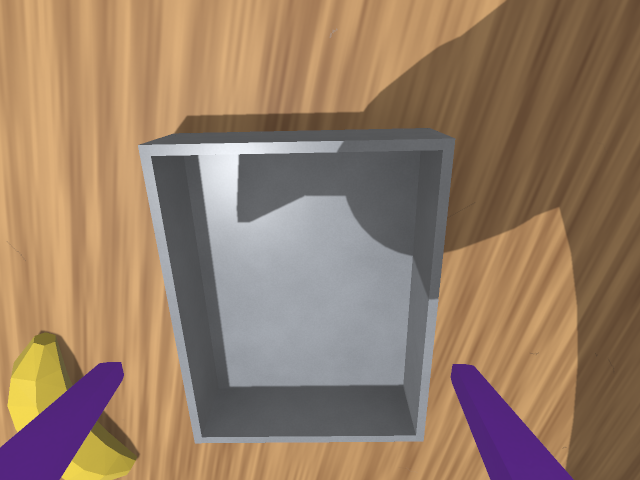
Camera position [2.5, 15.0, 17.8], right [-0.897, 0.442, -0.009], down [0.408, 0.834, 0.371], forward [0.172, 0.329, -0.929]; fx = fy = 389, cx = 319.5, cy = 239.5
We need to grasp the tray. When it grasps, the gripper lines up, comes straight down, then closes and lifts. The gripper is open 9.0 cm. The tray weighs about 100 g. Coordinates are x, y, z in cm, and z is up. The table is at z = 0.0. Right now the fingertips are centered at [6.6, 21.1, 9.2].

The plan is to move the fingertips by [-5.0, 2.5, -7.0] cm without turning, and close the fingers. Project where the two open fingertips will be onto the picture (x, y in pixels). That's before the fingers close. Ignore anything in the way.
[325, 262] and [529, 262]

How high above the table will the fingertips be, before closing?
2.2 cm

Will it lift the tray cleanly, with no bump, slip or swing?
Yes

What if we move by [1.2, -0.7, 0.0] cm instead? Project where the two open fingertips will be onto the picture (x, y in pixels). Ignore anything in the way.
[71, 363] and [400, 365]

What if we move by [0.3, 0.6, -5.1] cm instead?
[187, 295] and [411, 296]

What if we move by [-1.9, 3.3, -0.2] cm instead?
[247, 421] and [548, 423]

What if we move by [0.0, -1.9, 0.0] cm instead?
[78, 315] and [427, 317]
